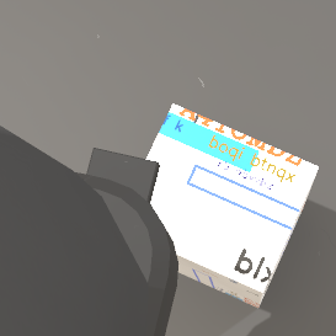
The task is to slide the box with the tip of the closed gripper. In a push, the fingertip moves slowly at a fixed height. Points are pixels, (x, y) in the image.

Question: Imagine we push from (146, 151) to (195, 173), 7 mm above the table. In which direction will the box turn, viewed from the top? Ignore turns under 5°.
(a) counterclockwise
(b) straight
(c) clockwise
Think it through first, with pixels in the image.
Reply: In the image, it goes mostly right.
The center of mass is at (220, 216). Projected to the push's height, it's at (222, 229).
The push's line passes above the center of mass.
Pushing right, above the center of mass, turns it clockwise.
Answer: c
